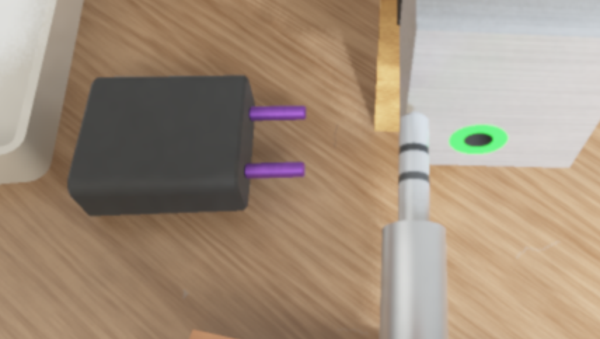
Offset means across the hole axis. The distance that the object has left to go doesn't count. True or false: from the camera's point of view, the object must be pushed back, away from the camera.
True
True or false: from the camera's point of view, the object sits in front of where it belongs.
True
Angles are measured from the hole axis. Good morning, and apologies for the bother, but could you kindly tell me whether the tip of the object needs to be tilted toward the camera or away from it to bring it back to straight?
Away
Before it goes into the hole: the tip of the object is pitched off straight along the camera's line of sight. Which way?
Toward the lens
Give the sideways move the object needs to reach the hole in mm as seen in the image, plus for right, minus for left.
+8.2 mm
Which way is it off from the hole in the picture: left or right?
Left
